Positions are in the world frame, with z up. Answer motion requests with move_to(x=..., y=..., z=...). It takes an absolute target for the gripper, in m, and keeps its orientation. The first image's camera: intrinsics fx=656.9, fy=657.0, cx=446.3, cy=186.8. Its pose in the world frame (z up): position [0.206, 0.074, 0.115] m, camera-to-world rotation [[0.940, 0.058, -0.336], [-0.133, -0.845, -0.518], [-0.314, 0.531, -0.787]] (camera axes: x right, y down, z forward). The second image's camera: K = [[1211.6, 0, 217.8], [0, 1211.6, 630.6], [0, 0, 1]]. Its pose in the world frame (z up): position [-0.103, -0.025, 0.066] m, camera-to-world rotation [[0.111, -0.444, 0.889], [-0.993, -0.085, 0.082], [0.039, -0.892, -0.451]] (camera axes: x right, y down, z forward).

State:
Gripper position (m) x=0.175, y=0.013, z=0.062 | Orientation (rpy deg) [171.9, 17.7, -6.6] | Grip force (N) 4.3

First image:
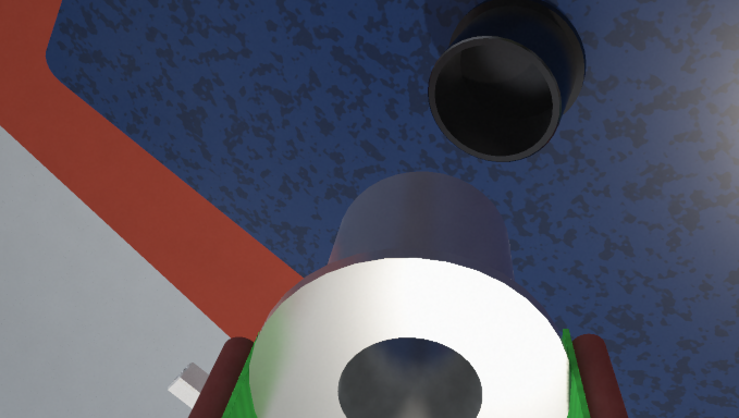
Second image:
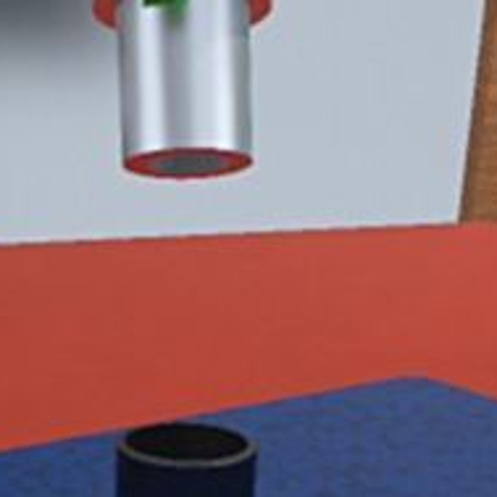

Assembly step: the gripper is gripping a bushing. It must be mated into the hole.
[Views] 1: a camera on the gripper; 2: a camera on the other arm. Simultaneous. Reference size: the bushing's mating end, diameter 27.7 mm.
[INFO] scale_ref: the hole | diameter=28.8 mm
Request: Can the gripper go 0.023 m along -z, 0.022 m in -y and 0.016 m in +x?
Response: move_to(x=0.191, y=-0.009, z=0.039)

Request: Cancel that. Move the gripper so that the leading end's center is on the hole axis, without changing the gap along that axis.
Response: move_to(x=0.170, y=0.011, z=0.062)
